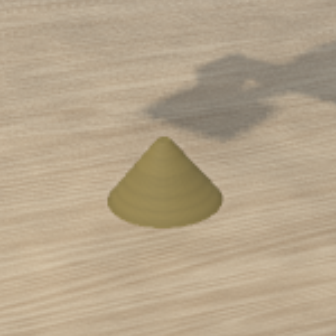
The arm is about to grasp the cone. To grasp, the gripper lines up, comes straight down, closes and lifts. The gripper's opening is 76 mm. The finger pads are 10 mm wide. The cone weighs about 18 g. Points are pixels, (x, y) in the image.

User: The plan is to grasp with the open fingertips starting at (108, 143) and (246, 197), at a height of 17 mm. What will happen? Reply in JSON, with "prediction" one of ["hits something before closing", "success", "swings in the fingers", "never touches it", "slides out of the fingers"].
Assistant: {"prediction": "slides out of the fingers"}
